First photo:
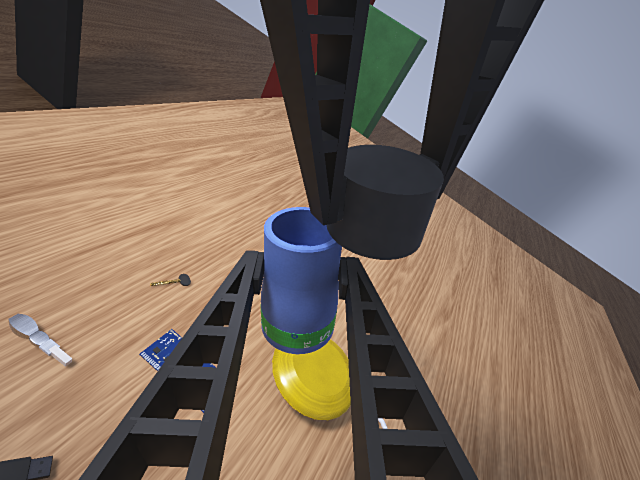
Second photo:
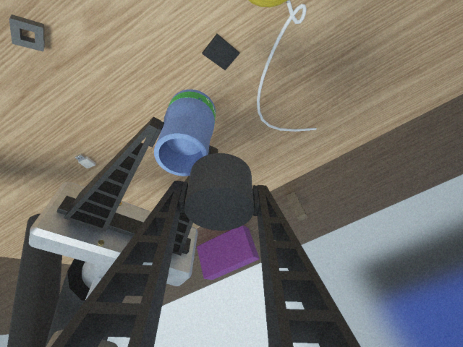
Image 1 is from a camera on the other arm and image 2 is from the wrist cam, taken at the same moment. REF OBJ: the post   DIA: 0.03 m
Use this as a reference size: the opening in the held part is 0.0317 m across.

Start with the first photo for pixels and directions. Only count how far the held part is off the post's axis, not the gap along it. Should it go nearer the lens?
Yes

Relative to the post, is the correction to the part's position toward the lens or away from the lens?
Toward the lens

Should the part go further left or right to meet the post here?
left

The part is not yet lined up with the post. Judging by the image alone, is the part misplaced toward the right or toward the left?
Toward the right

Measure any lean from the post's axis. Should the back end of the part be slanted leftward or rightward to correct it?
It should be slanted leftward.

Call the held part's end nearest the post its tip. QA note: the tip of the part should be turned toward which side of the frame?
Right

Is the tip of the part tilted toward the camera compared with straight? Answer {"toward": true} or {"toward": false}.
{"toward": false}

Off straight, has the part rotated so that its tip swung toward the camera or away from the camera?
Away from the camera
